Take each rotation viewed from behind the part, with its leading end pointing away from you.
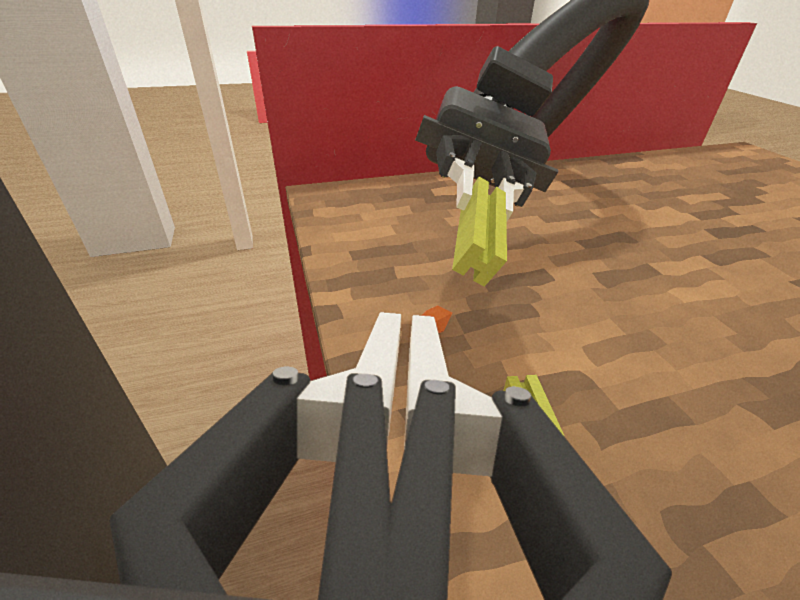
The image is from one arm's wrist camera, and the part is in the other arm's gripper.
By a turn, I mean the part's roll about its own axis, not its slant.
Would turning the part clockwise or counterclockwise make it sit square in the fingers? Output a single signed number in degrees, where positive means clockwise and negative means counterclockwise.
+8
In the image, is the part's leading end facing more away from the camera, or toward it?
Toward
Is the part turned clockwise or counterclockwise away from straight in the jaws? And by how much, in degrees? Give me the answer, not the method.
Counterclockwise, 8 degrees
